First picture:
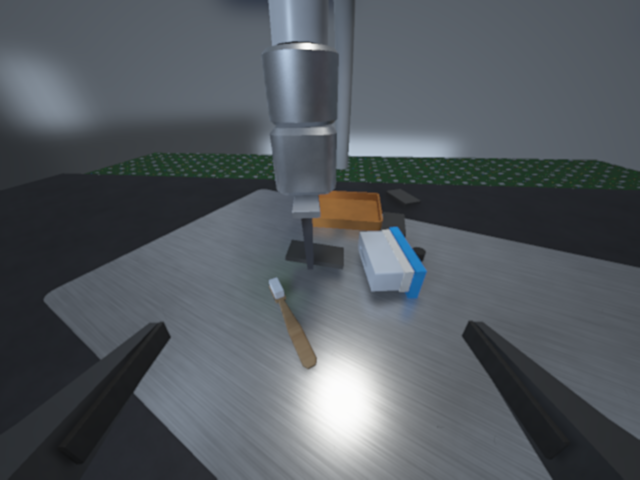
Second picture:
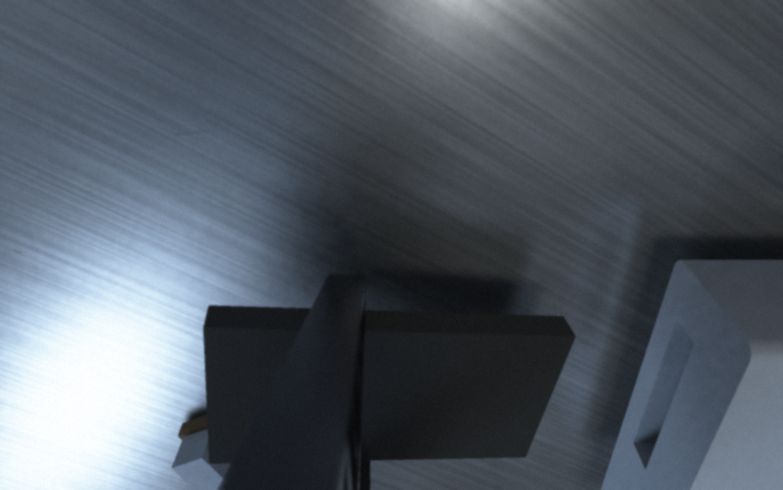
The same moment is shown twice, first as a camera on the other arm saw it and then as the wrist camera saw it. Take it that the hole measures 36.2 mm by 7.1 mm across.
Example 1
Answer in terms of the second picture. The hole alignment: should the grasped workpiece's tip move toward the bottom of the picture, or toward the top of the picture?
Down
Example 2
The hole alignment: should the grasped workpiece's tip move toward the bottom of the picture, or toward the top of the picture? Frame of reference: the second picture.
Down
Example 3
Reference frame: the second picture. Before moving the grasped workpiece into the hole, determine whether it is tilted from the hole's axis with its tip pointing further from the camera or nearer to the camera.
Further
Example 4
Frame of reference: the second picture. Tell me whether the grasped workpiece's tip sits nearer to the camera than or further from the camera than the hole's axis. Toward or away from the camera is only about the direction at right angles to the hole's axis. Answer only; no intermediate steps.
Further
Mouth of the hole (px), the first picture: [363, 255]
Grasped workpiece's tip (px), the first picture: [343, 257]
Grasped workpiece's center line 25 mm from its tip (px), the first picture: [323, 254]
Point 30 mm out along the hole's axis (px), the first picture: [338, 256]
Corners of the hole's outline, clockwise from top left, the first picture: [360, 244], [366, 263], [366, 268], [359, 249]
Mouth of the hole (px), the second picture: [660, 398]
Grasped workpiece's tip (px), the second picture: [544, 390]
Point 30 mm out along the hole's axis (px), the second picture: [513, 398]
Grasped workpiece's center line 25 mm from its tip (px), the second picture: [428, 390]
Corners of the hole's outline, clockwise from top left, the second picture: [676, 318], [694, 343], [645, 470], [633, 442]
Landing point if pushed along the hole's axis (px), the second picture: [655, 390]
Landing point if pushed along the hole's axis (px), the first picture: [362, 257]
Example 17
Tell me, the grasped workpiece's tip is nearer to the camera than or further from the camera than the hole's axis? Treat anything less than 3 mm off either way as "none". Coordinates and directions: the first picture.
none
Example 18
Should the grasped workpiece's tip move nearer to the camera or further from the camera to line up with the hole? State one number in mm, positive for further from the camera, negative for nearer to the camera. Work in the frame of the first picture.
-1.4
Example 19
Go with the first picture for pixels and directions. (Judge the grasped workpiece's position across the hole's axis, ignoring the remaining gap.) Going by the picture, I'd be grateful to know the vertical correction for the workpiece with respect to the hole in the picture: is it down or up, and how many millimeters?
Up, 1.7 mm
